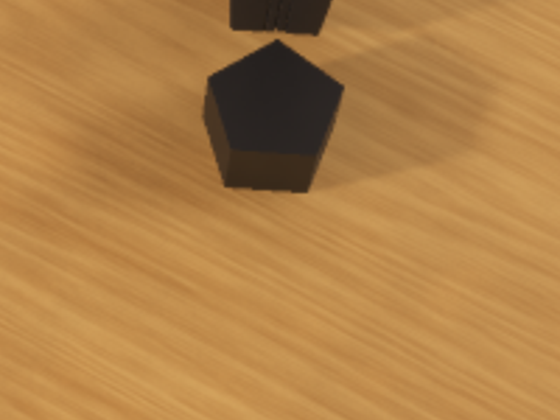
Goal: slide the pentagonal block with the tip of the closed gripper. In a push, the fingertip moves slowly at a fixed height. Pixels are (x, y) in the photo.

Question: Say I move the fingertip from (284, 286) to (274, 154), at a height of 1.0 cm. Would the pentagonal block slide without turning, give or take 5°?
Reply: Yes.

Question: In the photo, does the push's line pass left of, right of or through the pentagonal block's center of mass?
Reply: Through it

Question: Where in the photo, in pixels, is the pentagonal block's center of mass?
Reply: (271, 120)

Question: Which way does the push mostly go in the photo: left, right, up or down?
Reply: up
